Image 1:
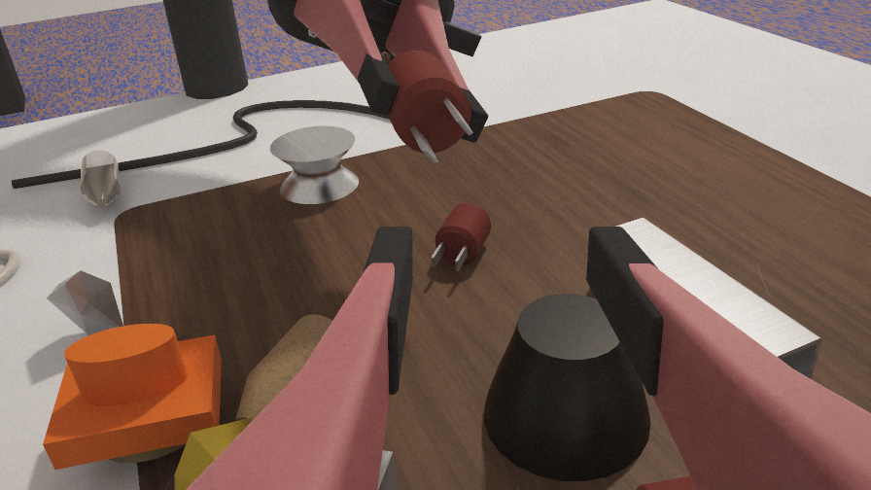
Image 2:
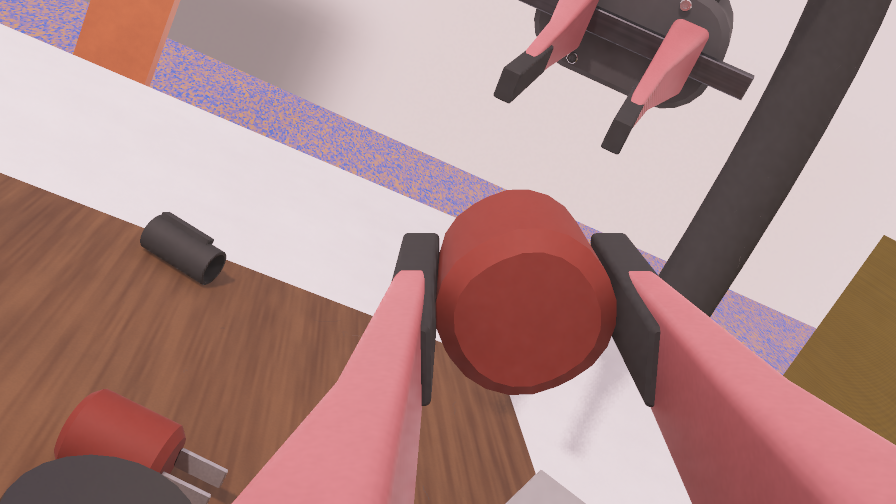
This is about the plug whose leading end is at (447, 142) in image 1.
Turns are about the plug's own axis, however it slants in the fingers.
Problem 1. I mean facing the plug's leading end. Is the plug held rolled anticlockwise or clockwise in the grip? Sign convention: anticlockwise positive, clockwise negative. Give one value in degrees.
-29
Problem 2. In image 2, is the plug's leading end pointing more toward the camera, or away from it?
away
